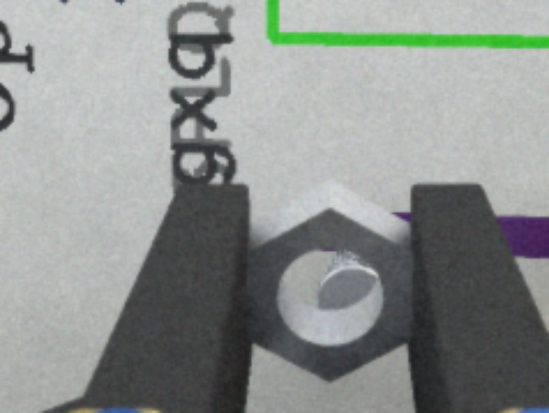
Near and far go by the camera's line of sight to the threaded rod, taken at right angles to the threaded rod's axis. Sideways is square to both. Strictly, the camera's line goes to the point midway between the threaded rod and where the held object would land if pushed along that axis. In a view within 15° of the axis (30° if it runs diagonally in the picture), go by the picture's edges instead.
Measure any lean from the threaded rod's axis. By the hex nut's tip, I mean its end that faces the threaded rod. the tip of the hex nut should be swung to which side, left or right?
right
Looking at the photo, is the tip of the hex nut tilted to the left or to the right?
To the left.
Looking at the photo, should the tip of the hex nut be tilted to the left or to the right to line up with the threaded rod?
To the right.
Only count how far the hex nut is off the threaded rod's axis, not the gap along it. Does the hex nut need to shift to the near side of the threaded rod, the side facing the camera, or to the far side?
far
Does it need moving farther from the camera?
Yes.
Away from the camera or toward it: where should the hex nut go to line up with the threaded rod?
Away from it
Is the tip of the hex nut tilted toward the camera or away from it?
toward
